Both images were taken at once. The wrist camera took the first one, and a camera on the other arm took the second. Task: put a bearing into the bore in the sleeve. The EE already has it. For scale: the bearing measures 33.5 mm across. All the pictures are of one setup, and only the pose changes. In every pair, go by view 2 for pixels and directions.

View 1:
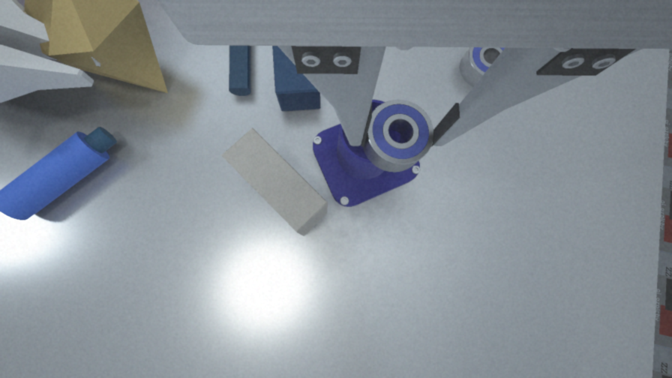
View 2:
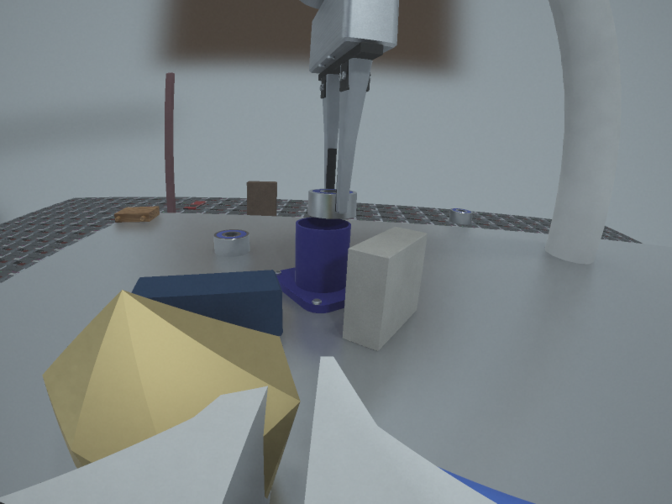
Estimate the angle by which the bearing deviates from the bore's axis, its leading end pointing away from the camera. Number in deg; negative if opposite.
-2
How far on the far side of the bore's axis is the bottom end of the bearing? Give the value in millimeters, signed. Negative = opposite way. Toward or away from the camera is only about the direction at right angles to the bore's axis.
11
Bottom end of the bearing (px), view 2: (331, 214)

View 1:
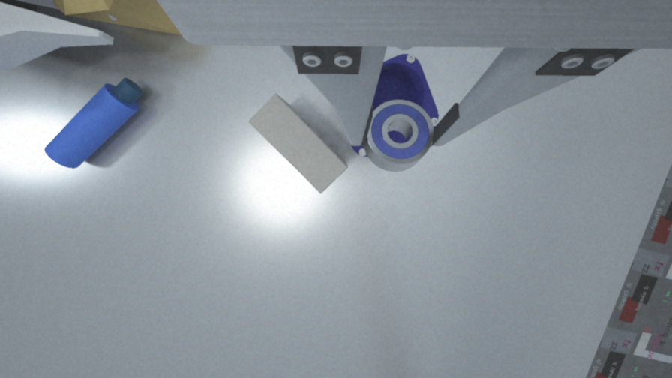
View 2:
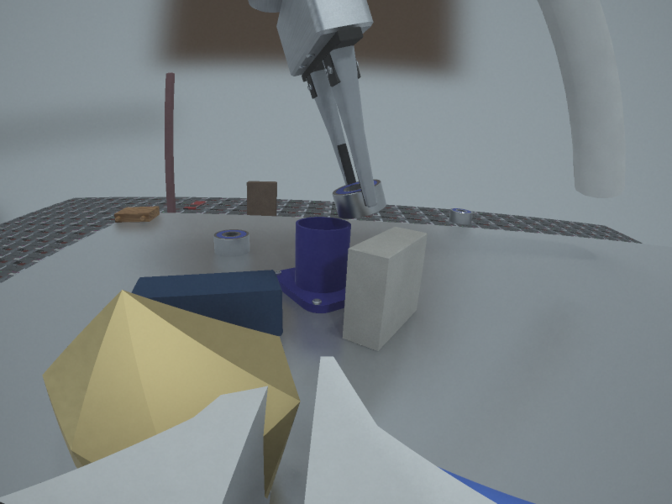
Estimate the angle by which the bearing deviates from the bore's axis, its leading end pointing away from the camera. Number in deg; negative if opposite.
4
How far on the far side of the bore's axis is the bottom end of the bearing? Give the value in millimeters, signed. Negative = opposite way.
6
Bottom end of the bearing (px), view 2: (362, 209)

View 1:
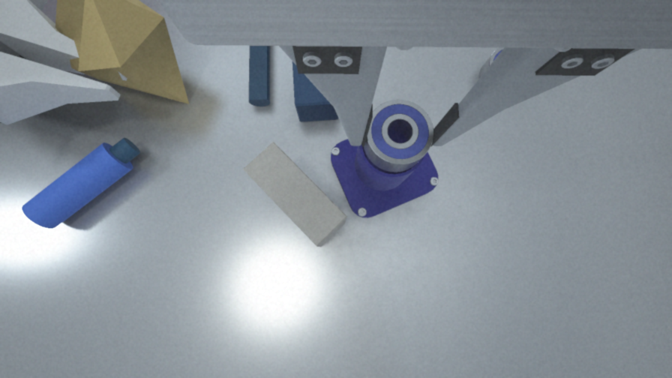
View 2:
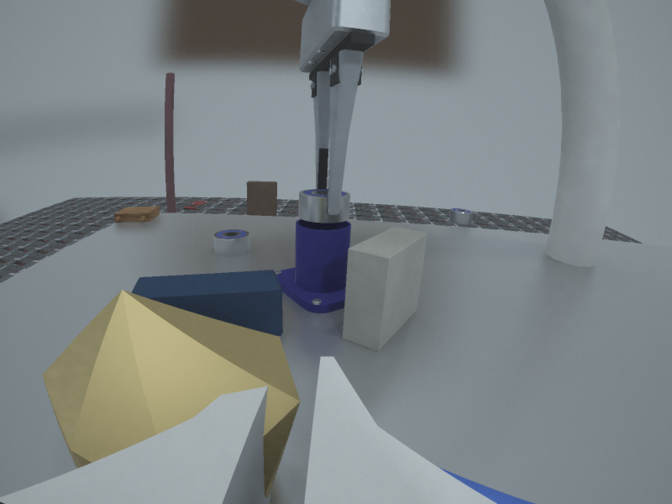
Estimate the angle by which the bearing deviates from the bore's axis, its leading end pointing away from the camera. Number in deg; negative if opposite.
0
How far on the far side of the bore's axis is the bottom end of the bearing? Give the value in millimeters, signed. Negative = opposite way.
0
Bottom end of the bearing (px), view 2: (323, 216)

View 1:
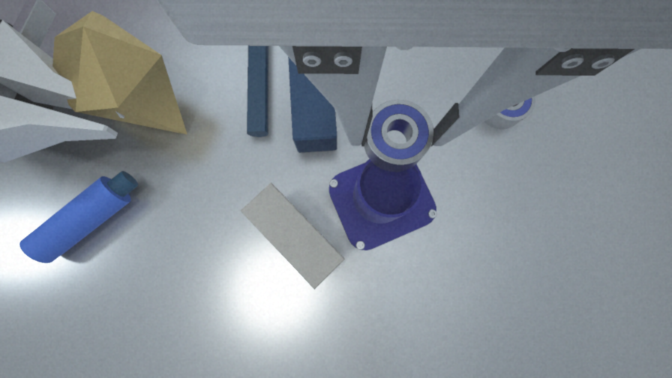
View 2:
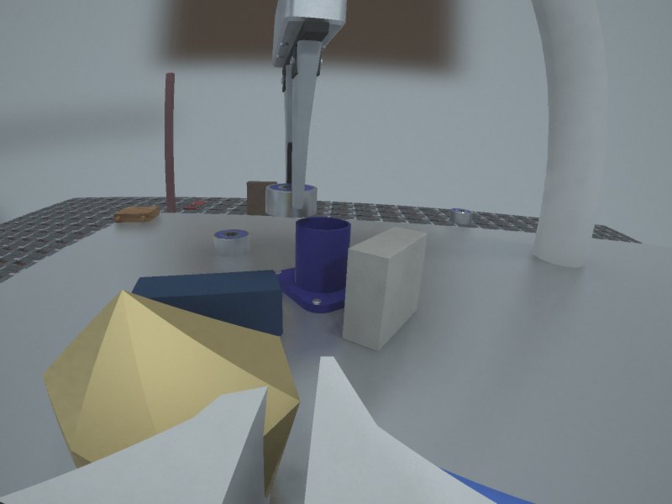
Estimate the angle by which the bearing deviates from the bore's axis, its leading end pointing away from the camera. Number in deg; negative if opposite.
1
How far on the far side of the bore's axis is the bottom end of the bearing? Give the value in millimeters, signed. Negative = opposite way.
-2
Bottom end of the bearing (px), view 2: (290, 211)
